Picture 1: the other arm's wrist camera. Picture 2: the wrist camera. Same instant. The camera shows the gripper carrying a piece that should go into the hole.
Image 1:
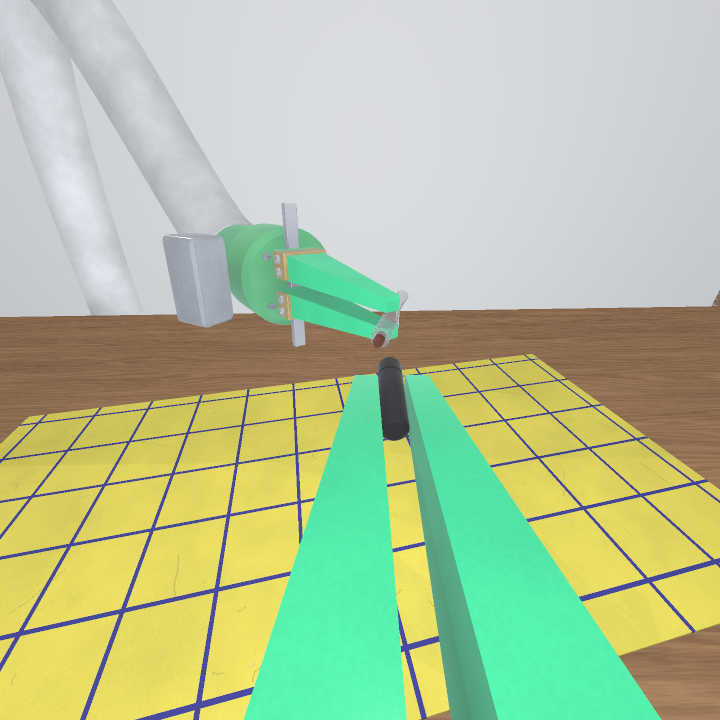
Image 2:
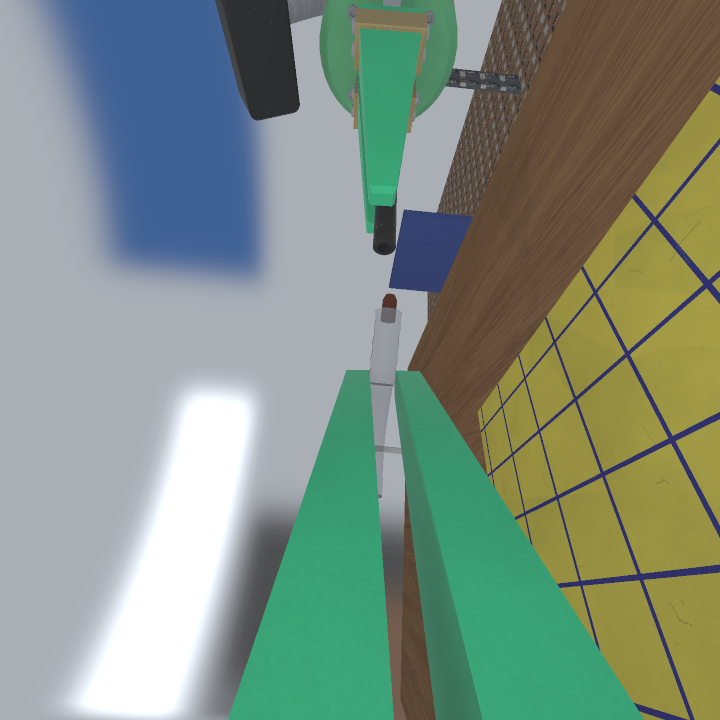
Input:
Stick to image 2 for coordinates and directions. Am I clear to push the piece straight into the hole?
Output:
Not yet. Tilt the piece's rear end 4° to the right and 14° toward the viewer, pivoting on its leading end. Move the piece 2.6 mm to the left and 4.2 mm away from the viewer. Then push it straight in.
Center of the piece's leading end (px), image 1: (376, 344)
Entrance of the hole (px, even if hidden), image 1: (389, 366)
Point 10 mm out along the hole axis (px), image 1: (388, 353)
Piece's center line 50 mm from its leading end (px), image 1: (399, 302)
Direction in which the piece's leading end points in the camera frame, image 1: [-0.27, 0.49, -0.83]
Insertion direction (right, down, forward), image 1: [-0.03, 0.46, -0.89]
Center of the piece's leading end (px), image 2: (390, 295)
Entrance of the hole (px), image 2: (384, 248)
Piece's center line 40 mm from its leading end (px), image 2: (377, 423)
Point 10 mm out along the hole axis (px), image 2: (383, 271)
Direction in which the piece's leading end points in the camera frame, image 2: [0.11, -0.98, 0.17]
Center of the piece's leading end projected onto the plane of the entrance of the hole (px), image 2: (391, 239)
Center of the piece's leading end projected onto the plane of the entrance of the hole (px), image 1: (376, 372)

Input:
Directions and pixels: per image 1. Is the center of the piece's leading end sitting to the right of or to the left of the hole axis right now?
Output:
Left

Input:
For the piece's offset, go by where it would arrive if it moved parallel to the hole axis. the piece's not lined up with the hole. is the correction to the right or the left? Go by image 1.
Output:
to the right
